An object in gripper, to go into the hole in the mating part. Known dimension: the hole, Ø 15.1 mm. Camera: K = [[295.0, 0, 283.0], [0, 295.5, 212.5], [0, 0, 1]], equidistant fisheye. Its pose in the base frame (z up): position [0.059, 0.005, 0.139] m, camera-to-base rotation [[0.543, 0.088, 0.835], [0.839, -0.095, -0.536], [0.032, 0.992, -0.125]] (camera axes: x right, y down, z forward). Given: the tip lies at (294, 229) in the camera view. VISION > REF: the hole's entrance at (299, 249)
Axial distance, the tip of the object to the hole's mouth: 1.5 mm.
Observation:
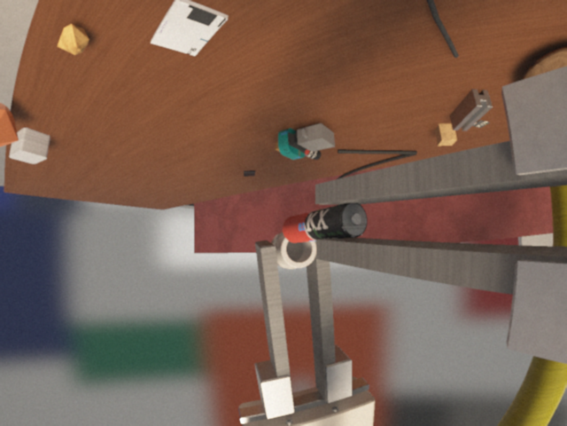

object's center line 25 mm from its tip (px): (319, 225)
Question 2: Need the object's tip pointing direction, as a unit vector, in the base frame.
[0.50, -0.86, 0.00]
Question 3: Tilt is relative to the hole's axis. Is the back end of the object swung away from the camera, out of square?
Yes
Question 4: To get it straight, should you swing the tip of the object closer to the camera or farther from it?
farther
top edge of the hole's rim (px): (297, 235)
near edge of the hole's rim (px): (286, 251)
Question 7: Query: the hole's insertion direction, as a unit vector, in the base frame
[0.68, -0.73, 0.00]
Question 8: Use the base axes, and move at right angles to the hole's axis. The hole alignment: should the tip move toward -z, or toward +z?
+z
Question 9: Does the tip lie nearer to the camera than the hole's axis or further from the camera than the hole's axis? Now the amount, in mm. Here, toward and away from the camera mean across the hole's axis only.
2 mm nearer
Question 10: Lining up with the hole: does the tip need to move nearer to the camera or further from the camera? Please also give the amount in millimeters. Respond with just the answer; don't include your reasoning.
2 mm further
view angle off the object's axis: 29 deg
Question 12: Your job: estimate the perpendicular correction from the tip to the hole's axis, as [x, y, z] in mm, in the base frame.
[2.3, 2.1, 10.7]
